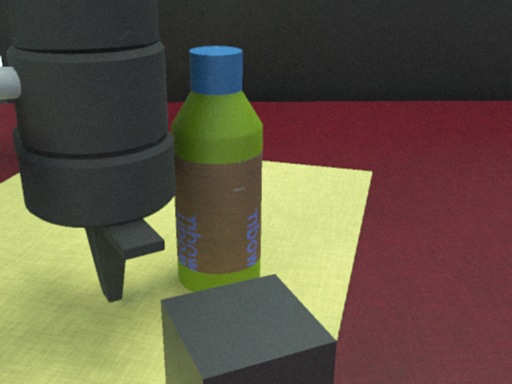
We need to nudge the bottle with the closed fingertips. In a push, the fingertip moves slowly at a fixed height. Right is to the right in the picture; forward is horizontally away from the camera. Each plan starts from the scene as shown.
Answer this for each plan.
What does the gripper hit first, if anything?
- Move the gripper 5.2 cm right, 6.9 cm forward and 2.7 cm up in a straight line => The bottle
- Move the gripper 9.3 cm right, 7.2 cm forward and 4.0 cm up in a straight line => The bottle
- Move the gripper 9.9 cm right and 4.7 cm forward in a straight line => The bottle
